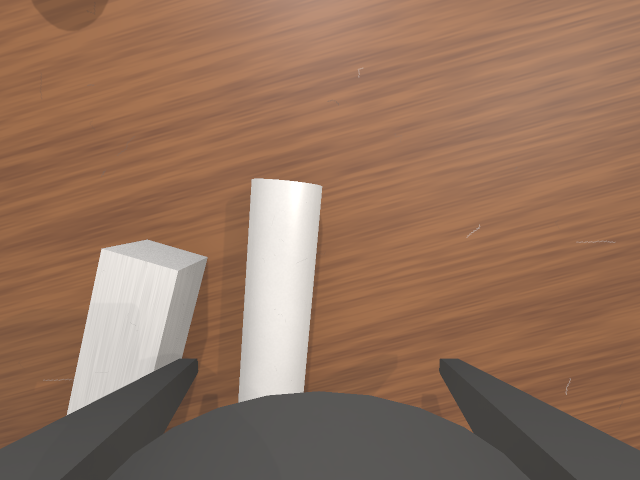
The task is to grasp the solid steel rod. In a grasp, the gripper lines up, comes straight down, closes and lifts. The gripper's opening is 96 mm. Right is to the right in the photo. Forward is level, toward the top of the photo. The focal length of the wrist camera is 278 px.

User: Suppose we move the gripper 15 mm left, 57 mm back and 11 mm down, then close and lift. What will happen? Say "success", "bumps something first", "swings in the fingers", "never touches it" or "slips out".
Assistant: never touches it
